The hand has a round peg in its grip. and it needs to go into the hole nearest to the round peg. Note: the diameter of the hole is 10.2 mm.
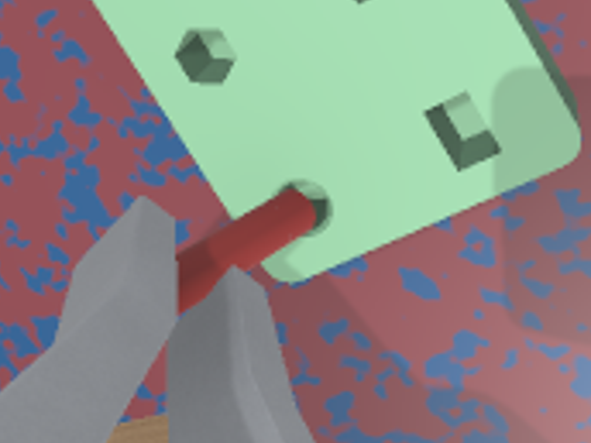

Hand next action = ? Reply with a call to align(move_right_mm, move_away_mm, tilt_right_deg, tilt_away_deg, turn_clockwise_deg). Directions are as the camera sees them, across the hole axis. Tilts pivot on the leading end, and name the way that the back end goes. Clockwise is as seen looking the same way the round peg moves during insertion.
align(0.7, -0.2, 20, -8, 0)
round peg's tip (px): (295, 211)
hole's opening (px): (300, 208)
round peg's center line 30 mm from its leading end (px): (197, 272)
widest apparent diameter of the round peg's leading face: 47 px
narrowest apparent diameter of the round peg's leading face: 36 px
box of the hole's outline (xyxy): [274, 183, 327, 232]
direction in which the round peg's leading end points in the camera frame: [0.63, -0.29, 0.72]
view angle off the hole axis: 27°
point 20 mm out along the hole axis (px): (278, 256)
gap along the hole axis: 1.7 mm
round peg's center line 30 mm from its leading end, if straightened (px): (259, 288)
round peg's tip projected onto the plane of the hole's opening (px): (297, 207)
